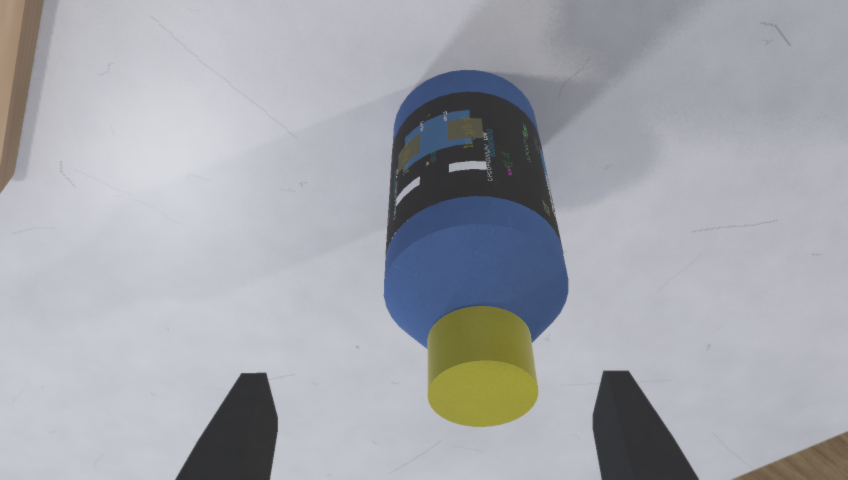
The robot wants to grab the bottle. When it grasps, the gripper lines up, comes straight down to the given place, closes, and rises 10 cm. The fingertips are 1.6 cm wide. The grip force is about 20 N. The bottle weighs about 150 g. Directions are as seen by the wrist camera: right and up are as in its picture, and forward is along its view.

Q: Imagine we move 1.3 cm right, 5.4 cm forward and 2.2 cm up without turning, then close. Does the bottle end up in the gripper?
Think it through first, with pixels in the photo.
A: Open fingertips: (372, 257) and (598, 255)
Their height above the table: 10.0 cm
Way in: clear.
Between the pads: nothing. They close 0.9 cm to the side of it.
Answer: No.

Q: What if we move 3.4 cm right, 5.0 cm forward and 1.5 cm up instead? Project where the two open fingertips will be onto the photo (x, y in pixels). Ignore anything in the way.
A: (457, 288) and (689, 286)

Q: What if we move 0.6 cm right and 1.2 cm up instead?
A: (304, 327) and (630, 325)
